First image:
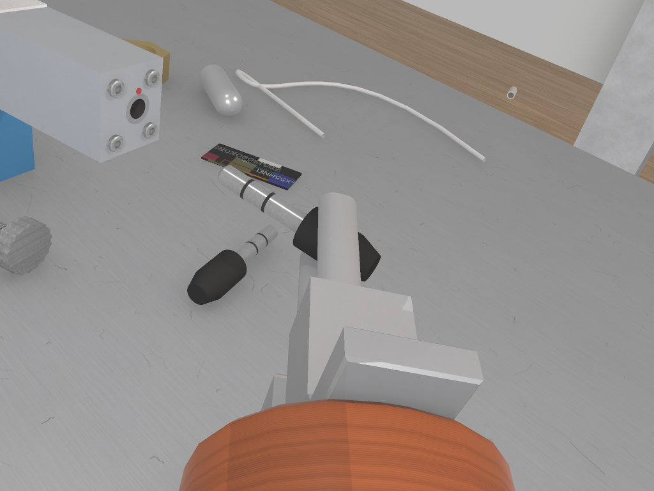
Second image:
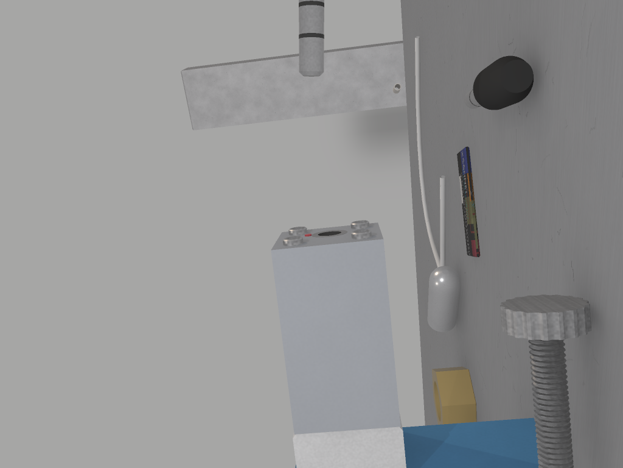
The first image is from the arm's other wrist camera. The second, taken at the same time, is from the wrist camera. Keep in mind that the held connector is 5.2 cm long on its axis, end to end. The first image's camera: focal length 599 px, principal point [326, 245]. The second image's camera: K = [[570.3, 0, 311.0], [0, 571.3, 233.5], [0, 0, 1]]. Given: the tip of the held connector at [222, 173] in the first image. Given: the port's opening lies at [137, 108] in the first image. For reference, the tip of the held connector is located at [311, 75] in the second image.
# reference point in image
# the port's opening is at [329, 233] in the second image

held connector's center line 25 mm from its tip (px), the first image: [292, 217]
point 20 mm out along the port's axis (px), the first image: [185, 132]
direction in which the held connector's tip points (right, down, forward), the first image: [-0.82, -0.52, 0.24]
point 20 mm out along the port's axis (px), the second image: [322, 164]
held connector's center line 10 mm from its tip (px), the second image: [311, 34]
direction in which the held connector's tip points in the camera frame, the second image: [0.00, 0.98, 0.19]
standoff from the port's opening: 43.2 mm
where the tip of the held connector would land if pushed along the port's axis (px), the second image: [329, 240]
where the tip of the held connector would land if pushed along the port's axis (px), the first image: [112, 118]
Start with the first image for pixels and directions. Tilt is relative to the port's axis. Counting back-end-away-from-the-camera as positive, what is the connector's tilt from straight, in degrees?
3.2 degrees
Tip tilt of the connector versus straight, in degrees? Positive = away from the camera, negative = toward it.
-3.2°
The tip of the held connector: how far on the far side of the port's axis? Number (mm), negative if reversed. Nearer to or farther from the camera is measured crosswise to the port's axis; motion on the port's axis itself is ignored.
-9.0
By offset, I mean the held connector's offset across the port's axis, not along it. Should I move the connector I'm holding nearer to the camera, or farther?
I should move it farther.
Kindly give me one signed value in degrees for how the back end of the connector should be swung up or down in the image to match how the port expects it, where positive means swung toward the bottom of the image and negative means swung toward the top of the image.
-5.6°
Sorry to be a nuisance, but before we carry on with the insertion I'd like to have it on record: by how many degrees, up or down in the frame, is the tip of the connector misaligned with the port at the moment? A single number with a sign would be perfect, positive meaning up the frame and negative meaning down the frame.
+5.6°
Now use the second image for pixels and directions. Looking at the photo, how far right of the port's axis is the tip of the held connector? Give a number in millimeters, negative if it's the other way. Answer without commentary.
-0.3
